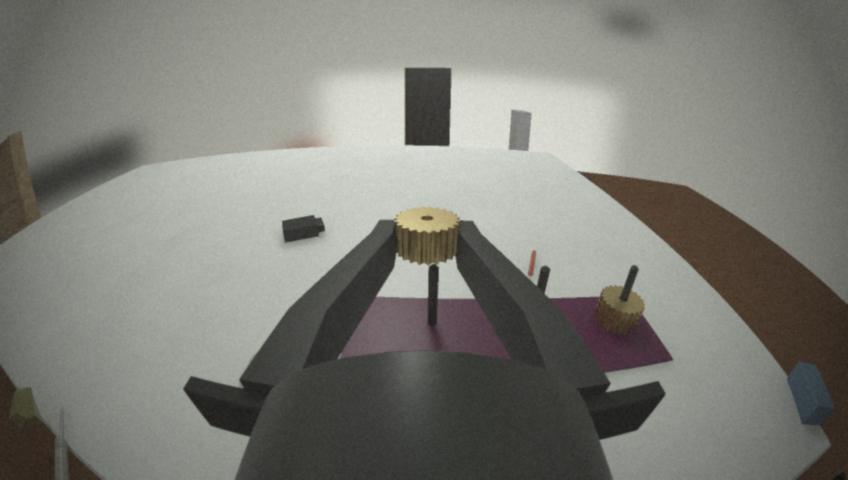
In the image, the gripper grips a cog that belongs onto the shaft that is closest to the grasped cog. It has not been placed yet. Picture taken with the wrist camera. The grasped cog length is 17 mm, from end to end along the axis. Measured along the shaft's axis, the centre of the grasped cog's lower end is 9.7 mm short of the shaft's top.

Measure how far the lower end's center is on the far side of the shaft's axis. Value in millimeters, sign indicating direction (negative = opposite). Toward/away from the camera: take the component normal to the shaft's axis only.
0
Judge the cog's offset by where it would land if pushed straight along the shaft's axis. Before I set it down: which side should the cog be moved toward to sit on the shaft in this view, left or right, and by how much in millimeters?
Right, 4 millimeters
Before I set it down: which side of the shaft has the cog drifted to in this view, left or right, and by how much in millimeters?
Left, 4 millimeters
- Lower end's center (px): (426, 248)
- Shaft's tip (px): (433, 265)
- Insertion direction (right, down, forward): [-0.01, 0.89, 0.45]
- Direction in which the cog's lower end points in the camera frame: [-0.01, 0.89, 0.45]
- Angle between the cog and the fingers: 90.0°
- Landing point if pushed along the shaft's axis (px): (426, 264)
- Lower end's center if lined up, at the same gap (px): (434, 249)
